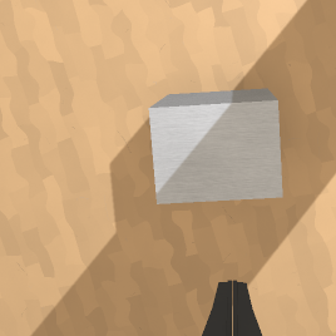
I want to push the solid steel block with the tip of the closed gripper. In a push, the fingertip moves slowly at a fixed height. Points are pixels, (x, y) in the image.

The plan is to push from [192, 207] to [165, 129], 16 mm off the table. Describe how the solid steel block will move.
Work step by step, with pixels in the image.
In the image, it goes mostly up.
The center of mass is at [218, 139]. Projected to the push's height, it's at [219, 133].
The push's line passes left of the center of mass.
Pushing up, left of the center of mass, turns it clockwise.
Answer: It slides, and turns clockwise by about 45° (seen from above).
